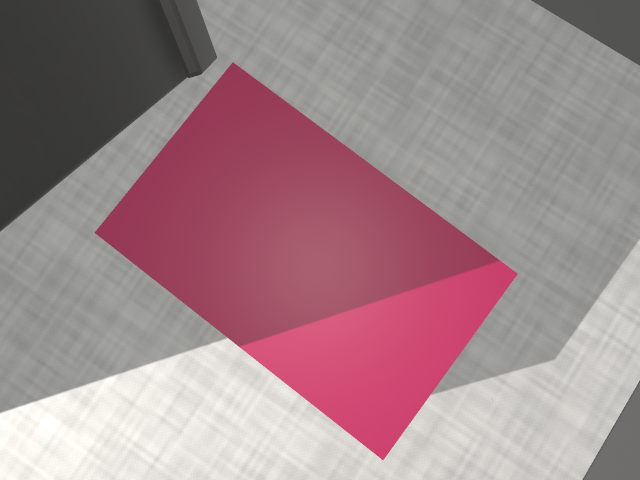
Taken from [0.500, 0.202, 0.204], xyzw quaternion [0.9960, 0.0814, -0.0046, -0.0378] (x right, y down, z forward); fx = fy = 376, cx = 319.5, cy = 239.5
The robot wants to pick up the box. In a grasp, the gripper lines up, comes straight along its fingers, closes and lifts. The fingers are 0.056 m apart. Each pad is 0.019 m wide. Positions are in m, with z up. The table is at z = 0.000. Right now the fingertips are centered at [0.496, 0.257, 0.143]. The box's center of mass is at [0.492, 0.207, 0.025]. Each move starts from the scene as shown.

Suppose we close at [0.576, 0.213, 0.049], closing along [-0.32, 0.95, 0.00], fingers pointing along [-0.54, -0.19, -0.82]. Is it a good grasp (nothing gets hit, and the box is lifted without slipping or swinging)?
No.

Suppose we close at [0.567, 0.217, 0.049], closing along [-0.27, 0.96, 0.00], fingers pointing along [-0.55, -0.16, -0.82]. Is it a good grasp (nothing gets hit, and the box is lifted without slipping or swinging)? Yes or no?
No
